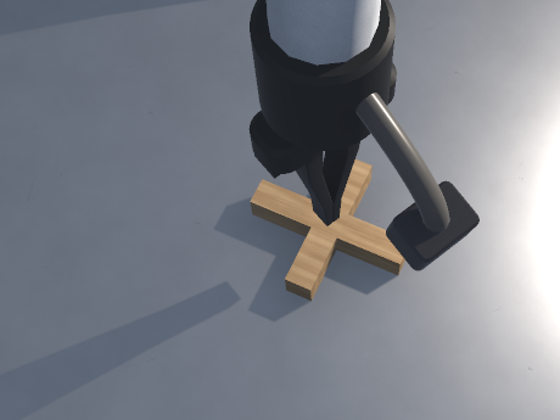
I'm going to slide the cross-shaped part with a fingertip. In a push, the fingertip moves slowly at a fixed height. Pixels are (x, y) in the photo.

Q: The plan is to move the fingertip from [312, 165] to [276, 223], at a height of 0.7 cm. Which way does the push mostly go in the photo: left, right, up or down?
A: down

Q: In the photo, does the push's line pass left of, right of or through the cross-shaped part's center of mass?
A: Left of it

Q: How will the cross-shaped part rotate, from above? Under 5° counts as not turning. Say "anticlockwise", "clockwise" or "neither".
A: anticlockwise
